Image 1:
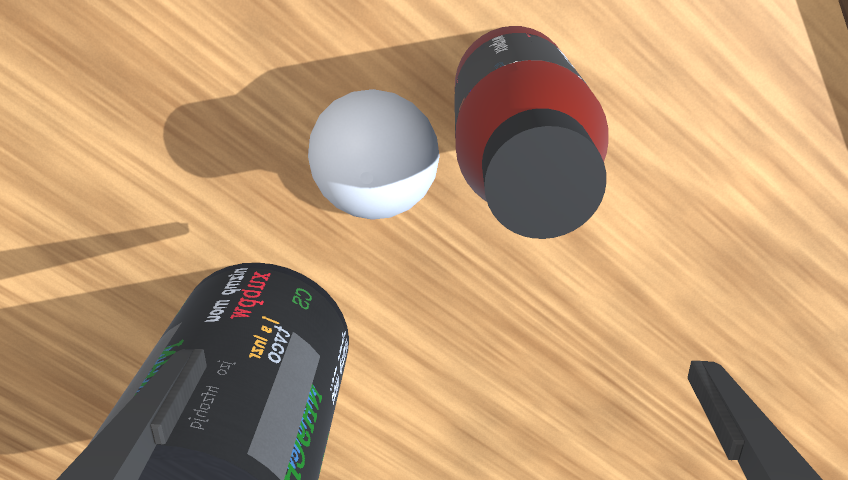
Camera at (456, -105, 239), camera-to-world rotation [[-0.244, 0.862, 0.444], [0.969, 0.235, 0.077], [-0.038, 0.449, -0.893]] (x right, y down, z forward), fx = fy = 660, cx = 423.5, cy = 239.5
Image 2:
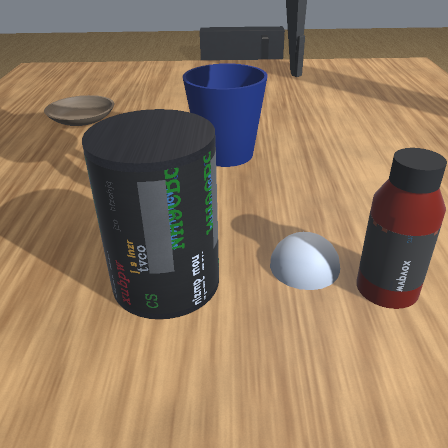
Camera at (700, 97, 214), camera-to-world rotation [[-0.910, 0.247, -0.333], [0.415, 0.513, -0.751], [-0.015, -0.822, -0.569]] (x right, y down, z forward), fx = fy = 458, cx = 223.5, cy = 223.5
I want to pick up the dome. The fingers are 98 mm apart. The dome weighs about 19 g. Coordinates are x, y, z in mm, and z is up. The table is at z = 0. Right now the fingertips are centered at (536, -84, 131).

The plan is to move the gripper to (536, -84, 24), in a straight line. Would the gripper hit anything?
No.

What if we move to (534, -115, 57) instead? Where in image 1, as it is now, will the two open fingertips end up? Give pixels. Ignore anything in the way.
(185, 180) and (512, 184)

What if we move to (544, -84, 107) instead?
(235, 324) and (642, 332)

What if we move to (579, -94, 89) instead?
(204, 376) and (544, 385)

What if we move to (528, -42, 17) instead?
(430, 173) and (707, 177)

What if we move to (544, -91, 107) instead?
(208, 316) and (616, 325)

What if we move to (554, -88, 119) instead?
(197, 383) and (622, 393)

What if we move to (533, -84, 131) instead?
(207, 347) and (693, 358)
